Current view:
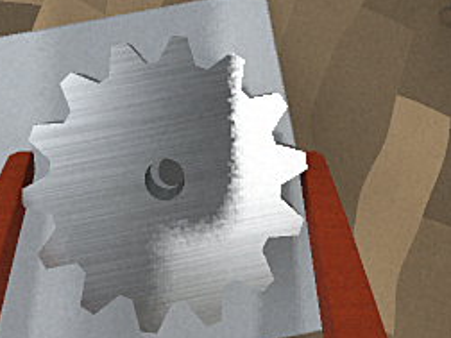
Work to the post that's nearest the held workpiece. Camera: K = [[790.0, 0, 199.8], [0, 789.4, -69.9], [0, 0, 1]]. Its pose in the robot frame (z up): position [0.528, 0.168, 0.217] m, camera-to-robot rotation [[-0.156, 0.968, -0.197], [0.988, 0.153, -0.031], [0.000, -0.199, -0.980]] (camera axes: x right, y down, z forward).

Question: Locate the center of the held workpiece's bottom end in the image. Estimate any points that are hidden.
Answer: (168, 169)
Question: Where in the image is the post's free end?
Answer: (172, 170)
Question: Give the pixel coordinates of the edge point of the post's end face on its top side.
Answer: (172, 155)
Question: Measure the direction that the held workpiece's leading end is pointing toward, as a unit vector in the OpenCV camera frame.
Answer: [0.00, 0.20, 0.98]
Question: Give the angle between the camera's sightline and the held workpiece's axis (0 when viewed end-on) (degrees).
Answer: 6°
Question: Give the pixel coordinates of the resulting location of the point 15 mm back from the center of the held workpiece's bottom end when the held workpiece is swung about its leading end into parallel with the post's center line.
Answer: (165, 177)
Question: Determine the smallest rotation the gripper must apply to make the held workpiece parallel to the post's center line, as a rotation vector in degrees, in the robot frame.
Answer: [0, 0, 0]
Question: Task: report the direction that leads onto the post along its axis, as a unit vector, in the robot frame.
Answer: [0.00, 0.00, -1.00]
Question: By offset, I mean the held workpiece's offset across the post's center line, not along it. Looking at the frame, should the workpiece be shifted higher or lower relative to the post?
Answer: Lower
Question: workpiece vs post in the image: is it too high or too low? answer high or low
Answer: high
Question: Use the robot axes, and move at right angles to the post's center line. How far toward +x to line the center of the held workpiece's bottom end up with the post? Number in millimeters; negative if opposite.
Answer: 3
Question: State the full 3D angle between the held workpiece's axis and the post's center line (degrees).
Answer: 0°
